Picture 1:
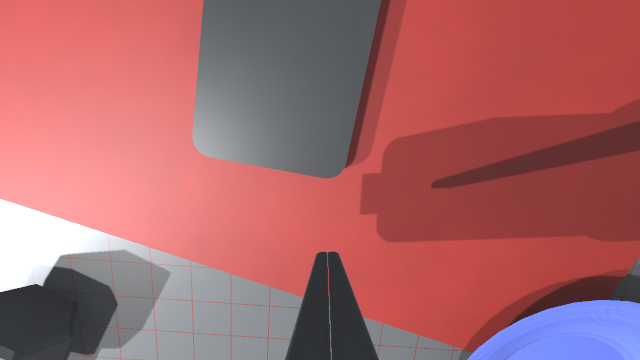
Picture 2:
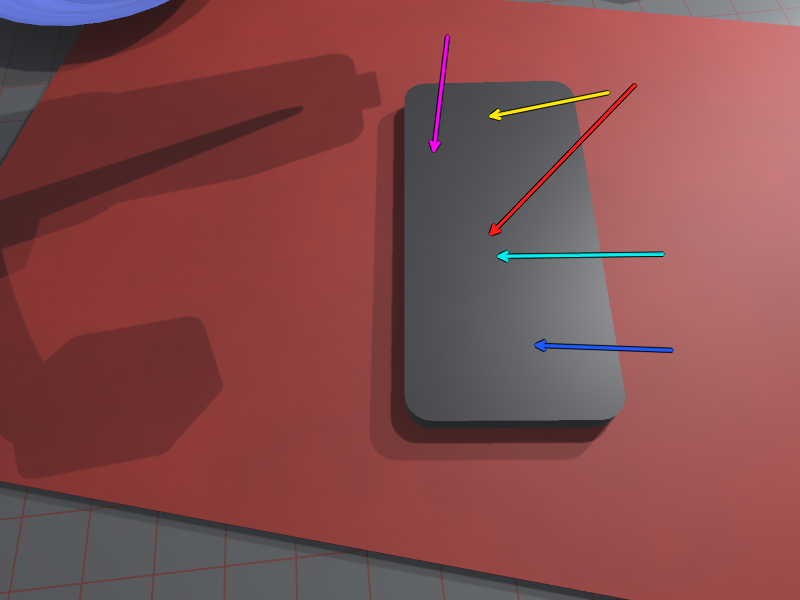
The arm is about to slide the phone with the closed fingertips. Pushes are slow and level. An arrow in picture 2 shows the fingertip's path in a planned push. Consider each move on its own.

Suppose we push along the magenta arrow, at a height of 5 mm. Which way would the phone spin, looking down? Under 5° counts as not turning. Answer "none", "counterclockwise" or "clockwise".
counterclockwise

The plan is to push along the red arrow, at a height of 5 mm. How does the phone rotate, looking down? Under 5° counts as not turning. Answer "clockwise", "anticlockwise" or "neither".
anticlockwise

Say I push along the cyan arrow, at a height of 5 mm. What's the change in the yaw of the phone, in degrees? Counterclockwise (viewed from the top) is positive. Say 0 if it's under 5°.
-18

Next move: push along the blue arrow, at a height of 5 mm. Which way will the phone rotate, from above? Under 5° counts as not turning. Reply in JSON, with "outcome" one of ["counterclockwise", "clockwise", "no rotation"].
{"outcome": "clockwise"}
